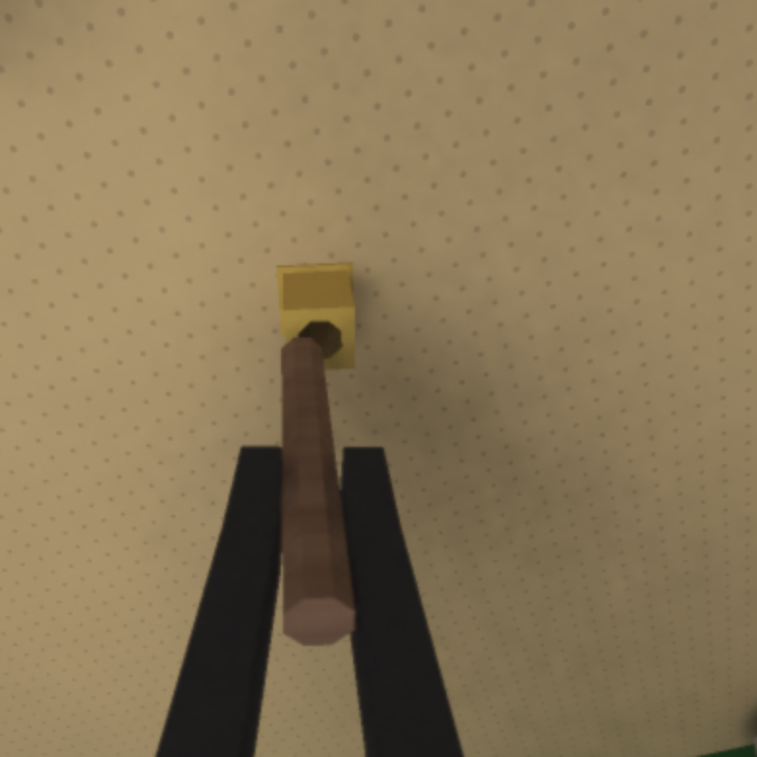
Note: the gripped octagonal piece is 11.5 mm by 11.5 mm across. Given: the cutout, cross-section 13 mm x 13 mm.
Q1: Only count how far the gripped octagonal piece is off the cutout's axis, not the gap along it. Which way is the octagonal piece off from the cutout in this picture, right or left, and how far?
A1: Left, 5.6 mm
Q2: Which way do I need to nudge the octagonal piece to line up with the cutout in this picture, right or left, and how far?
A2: Right, 5.6 mm
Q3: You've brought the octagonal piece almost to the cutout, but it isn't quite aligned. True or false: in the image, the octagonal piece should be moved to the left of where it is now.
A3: False
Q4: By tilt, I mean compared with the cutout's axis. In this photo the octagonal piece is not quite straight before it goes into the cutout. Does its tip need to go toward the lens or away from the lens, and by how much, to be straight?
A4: Toward the lens, 1.9°
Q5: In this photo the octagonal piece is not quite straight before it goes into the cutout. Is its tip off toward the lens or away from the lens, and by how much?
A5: Away from the lens, 1.9°
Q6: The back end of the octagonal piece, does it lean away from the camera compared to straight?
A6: No
